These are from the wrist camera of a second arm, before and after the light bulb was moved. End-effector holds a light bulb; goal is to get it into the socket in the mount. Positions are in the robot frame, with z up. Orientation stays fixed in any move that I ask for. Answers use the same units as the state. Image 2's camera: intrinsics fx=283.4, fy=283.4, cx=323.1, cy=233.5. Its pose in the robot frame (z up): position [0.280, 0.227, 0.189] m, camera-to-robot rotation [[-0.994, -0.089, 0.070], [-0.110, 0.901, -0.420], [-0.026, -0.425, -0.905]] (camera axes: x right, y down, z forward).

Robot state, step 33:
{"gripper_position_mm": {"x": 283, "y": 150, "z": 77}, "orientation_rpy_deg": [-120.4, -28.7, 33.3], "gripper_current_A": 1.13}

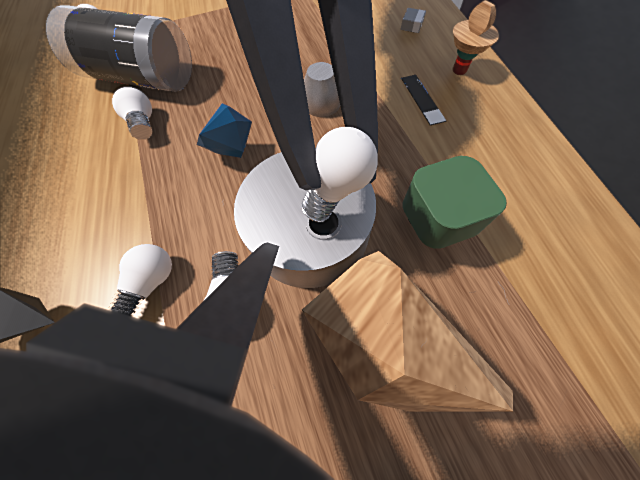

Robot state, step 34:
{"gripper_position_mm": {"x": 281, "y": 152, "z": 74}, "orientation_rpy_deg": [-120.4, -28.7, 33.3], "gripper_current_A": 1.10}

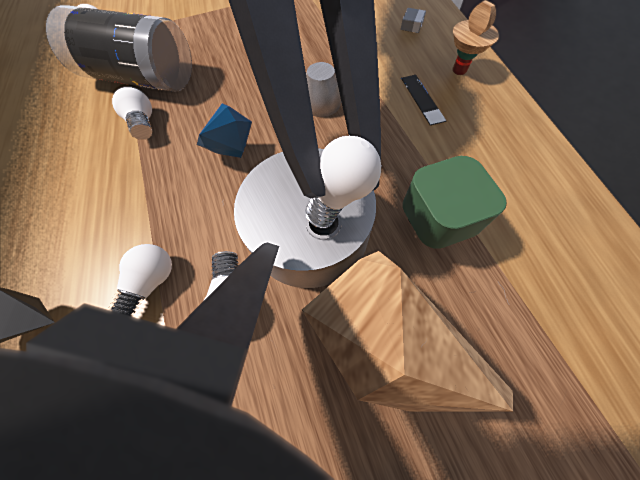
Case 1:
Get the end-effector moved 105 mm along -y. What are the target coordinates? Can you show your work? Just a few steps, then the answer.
Now at {"x": 281, "y": 152, "z": 74}
Move by {"x": 0, "y": -105, "z": 0}
x: 281 + 0 = 281
y: 152 - 105 = 47
z: 74 + 0 = 74
Final answer: {"x": 281, "y": 47, "z": 74}
